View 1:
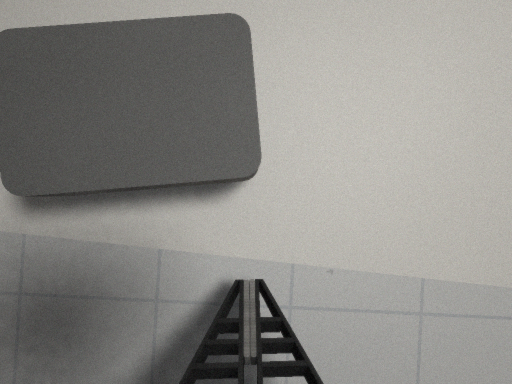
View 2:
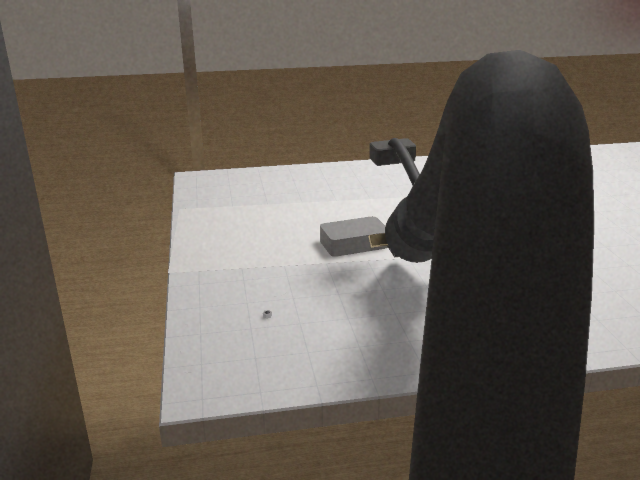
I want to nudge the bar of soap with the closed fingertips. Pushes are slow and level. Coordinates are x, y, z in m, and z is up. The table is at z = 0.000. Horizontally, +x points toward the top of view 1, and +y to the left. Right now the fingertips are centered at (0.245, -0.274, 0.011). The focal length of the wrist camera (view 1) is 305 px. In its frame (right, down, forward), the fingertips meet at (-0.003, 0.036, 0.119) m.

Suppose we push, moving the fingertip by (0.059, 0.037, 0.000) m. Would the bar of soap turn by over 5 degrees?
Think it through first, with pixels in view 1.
The push goes from (249, 284) to (154, 134).
In view 1, it goes mostly up.
The center of mass is at (140, 113).
The push's line passes through the center of mass.
Pushing up, through the center of mass, slides it with almost no turn.
Answer: No
